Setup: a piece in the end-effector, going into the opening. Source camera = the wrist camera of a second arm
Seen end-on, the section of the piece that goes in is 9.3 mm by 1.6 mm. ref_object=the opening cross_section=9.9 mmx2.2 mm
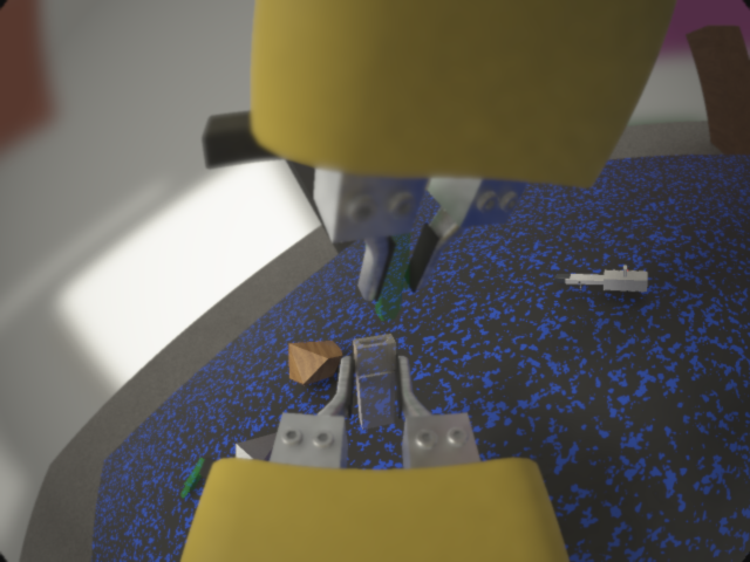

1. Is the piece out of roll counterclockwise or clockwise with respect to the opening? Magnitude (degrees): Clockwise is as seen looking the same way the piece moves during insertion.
counterclockwise, 8 degrees
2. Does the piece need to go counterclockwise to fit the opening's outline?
No
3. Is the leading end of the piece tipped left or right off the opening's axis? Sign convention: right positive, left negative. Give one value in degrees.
-2
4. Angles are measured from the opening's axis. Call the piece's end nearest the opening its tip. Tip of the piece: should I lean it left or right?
Right.
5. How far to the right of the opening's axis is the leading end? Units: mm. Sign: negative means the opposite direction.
5
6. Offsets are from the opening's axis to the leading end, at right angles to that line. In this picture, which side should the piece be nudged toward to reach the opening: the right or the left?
It should be nudged toward the left.
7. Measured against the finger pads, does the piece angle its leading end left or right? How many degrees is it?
left, 1 degree
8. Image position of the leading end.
(389,319)
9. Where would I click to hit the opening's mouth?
(374,341)
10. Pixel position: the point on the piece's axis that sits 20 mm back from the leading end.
(391,263)
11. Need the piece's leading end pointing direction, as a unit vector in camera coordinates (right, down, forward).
[-0.01, 0.91, 0.41]
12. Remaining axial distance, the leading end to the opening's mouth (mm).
8 mm
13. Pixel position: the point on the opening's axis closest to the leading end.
(373,321)
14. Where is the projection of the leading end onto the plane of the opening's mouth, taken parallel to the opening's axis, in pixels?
(389,338)
